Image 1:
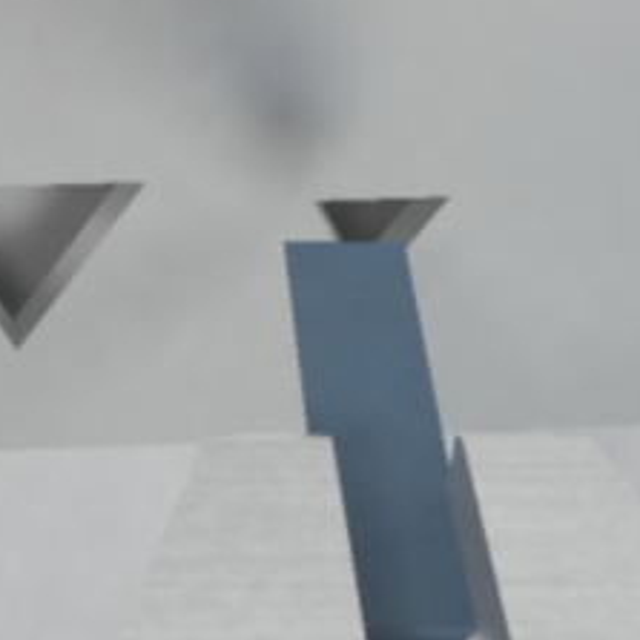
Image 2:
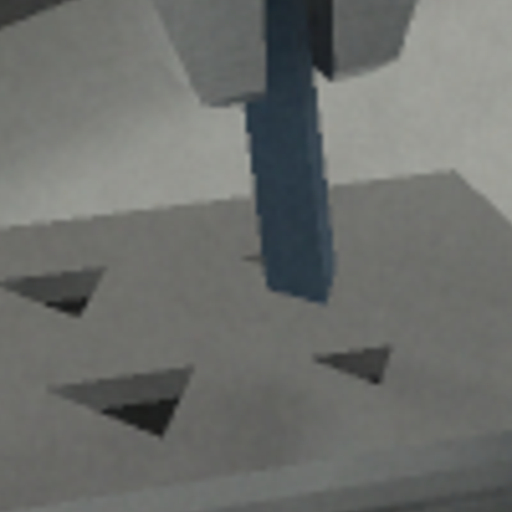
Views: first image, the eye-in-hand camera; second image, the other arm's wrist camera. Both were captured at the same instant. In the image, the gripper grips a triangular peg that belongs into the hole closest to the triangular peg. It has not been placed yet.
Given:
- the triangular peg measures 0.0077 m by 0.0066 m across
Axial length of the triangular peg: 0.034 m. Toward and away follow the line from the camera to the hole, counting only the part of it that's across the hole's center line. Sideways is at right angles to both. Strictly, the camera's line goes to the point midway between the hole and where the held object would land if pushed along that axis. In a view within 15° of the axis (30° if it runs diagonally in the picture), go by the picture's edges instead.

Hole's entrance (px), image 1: (376, 231)
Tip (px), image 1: (340, 266)
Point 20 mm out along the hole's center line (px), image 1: (451, 428)
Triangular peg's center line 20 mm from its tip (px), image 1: (374, 479)
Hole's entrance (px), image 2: (360, 362)
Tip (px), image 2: (310, 290)
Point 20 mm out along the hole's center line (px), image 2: (363, 178)
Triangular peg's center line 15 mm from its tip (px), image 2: (294, 153)
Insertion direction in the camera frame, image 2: [-0.04, 0.85, 0.53]
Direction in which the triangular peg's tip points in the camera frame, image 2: [0.07, 0.82, 0.57]
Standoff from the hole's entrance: 7.4 mm
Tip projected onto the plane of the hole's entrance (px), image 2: (309, 357)
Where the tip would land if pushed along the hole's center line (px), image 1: (316, 199)
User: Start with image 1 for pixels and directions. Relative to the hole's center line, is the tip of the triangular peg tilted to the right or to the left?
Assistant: Right
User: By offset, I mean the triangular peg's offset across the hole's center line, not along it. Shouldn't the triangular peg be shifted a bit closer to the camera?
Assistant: No
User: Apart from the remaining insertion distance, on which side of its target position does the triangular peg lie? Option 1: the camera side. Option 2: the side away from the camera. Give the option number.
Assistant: 1
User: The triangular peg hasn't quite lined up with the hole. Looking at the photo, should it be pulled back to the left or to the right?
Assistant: It should be pulled back to the right.
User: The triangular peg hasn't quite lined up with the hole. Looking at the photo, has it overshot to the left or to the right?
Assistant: It has overshot to the left.
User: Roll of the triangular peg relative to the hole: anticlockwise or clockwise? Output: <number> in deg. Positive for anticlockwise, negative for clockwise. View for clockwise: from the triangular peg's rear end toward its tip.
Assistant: 2
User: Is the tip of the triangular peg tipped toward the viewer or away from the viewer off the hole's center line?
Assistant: Away
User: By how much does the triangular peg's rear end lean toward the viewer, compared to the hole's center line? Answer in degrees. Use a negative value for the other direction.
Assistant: 3
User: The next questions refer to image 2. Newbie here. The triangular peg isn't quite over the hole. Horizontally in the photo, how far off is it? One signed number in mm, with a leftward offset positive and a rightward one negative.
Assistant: +5.1 mm
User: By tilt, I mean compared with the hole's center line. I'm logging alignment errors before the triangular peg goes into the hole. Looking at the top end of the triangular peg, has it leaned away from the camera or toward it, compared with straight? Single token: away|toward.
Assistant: toward
